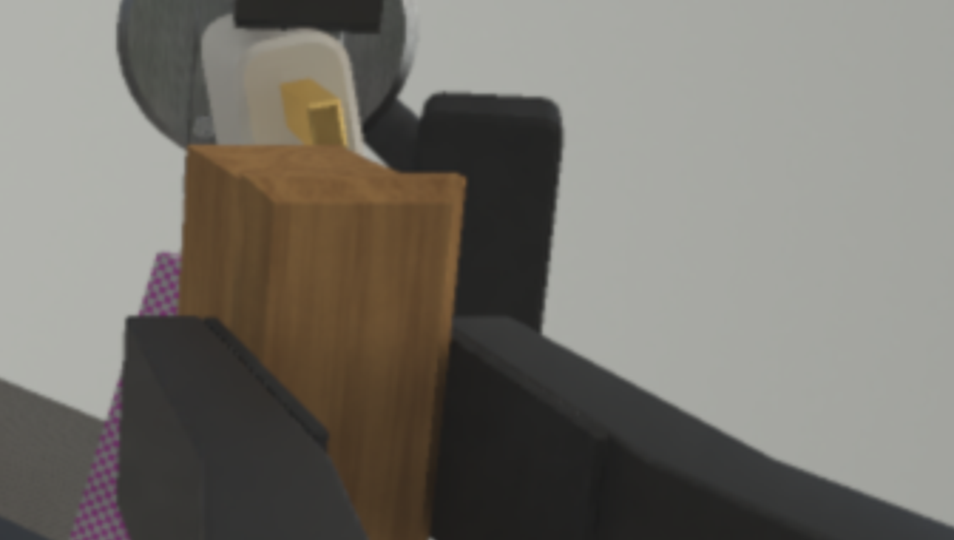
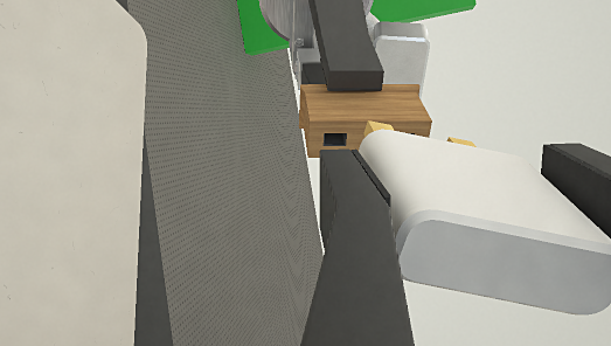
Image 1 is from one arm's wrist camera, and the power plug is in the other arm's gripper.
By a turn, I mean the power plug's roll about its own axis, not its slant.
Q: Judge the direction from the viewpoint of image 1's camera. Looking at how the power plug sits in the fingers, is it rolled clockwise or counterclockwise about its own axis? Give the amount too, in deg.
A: 13.3° counterclockwise
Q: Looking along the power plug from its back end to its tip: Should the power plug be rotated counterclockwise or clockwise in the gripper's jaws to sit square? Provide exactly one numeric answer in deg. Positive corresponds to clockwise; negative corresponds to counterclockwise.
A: -13.3
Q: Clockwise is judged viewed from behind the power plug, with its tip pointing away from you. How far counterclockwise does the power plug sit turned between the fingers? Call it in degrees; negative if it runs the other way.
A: -13.3
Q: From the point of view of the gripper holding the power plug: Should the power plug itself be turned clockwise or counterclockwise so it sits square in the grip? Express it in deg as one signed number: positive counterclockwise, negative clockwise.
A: +13.3
